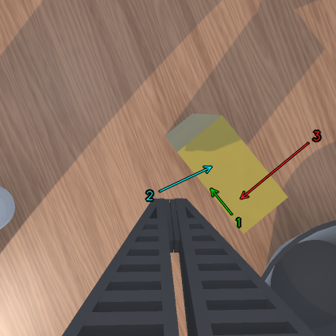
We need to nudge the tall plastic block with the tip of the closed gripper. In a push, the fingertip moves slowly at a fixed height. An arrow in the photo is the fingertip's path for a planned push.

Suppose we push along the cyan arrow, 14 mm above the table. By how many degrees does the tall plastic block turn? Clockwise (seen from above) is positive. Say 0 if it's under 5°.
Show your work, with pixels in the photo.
The push goes from (159, 191) to (211, 167).
In the photo, it goes mostly right.
The center of mass is at (211, 159). Projected to the push's height, it's at (201, 151).
The push's line passes below the center of mass.
Pushing right, below the center of mass, turns it counterclockwise.
Answer: -38
